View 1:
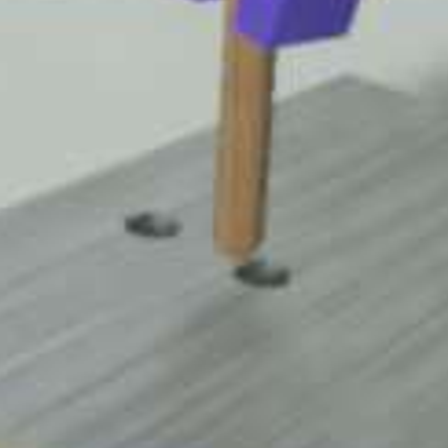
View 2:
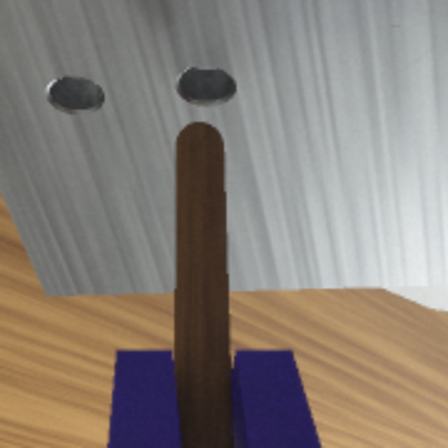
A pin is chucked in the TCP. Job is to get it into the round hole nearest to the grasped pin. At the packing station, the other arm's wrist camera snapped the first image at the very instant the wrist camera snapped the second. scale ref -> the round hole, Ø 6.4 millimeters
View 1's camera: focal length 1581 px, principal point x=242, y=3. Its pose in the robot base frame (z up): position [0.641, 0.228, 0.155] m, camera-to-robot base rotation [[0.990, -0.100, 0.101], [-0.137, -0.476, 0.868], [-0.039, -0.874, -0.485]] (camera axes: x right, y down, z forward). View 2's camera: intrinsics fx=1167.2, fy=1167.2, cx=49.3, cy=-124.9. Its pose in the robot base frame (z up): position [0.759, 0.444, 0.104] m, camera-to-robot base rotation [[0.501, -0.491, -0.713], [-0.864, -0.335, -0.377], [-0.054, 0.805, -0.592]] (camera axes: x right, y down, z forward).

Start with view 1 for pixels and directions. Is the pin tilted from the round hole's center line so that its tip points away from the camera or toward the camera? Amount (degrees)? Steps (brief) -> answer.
If it were straight, the pin would be seen about 64° from end-on
It's seen about 58° from end-on
Its tail end leans 64 - 58 = 6° toward the camera, so its tip points away from the camera
So: 6 deg away
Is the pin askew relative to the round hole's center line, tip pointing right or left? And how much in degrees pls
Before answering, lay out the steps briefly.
Tip at x=237, y=255
20 mm back along its center line: x=247, y=94
If it were straight, that would be at x=258, y=88
The difference has a component of 9.9 px left
At about 9.4 px/mm, that's 9.9 / 9.4 = 1.1 mm
Its tail end leans asin(1.1 / 20) = 3° that way, so its tip points right
So: 3 deg right
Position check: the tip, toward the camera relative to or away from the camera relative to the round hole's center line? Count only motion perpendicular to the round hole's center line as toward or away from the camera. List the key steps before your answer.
View 1: tip at x=237, y=255, round hole at x=261, y=272
View 2: tip at x=199, y=125, round hole at x=205, y=86
Let g be the gap along the axis, d the offset away from view 1's camera, and s the offset to the right in view 1
s ≈ -3.0 mm
In view 1 it looks 1.6 mm out along the axis: 0.89 g + 0.45 d = 1.6
In view 2 it looks 4.6 mm out along the axis: 0.76 g - 0.48 d - 0.44 s = 4.6
Solving: g = 2.9 mm, d = -2.2 mm
So: toward
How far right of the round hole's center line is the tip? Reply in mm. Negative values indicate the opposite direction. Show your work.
Tip at x=237, y=255, round hole at x=261, y=272
Gap along the axis ≈ 2.9 mm
Pushed straight in, it lands at x=234, y=278
Its miss has a component of 26.5 px left
Scale that way ≈ 8.93 px/mm
Offset = 26.5 / 8.93 = 3.0 mm
So: -3.0
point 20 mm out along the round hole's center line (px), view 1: x=283, y=109
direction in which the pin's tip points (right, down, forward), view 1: [-0.05, 0.92, 0.39]
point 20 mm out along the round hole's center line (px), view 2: x=202, y=232
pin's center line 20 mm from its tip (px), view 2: x=201, y=288
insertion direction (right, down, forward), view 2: [0.12, -0.63, 0.77]
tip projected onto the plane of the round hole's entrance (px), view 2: x=199, y=106
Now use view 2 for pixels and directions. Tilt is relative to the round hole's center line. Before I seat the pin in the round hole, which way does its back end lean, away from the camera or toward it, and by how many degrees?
Away from the camera, by 7 degrees.
